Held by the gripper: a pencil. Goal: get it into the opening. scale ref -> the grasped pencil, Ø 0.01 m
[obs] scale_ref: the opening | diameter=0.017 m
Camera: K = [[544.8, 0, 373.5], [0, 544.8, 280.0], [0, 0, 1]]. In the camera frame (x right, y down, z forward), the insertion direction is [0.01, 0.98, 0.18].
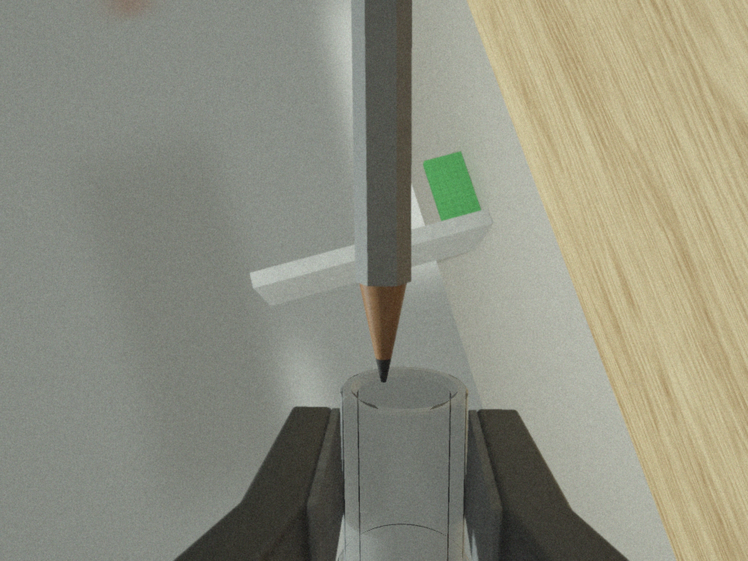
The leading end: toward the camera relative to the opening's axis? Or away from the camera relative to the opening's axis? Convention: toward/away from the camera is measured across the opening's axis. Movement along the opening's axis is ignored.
away
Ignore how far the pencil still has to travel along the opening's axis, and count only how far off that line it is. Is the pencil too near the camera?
No
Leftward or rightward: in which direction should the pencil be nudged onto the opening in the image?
Rightward
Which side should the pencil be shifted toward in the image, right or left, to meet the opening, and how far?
Right, 4 mm
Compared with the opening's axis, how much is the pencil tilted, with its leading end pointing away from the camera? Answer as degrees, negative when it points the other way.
0
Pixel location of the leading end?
(383, 381)
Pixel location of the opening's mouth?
(403, 387)
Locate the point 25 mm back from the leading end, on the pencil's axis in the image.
(382, 246)
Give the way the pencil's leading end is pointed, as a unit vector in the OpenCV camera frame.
[0.01, 0.98, 0.17]
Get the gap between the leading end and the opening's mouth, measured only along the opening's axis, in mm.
0 mm
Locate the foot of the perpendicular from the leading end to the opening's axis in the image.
(403, 386)
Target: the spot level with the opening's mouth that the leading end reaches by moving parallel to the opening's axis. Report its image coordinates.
(383, 382)
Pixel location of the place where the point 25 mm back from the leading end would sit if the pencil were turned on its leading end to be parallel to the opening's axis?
(382, 246)
